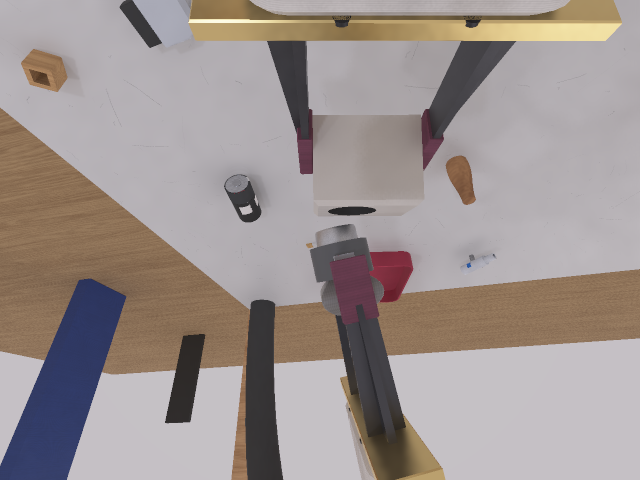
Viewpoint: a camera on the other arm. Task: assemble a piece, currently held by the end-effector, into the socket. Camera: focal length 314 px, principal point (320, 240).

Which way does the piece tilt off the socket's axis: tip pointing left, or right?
left
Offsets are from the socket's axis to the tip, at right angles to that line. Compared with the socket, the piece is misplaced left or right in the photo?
Left
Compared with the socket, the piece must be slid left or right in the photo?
Right
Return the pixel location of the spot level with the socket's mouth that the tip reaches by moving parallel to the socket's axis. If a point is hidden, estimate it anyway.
(334, 217)
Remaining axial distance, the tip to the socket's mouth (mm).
7 mm
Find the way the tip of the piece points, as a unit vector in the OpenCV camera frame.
[-0.22, -0.97, 0.09]
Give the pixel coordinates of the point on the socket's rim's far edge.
(351, 215)
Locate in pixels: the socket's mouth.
(351, 211)
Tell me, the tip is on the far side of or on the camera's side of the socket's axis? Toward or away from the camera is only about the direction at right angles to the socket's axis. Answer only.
far side
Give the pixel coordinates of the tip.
(334, 229)
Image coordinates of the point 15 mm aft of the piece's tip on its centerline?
(340, 255)
